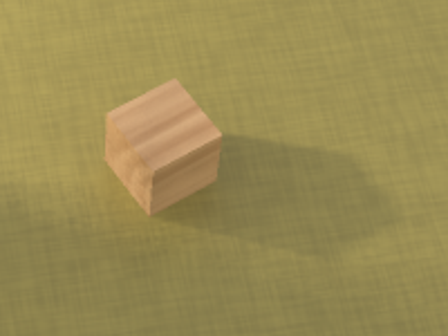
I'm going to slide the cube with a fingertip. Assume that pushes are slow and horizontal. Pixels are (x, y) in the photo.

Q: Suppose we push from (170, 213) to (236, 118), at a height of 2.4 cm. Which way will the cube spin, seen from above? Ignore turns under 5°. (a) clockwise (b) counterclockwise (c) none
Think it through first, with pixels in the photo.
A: In the photo, it goes mostly up.
The center of mass is at (162, 147). Projected to the push's height, it's at (163, 135).
The push's line passes right of the center of mass.
Pushing up, right of the center of mass, turns it counterclockwise.
Answer: b
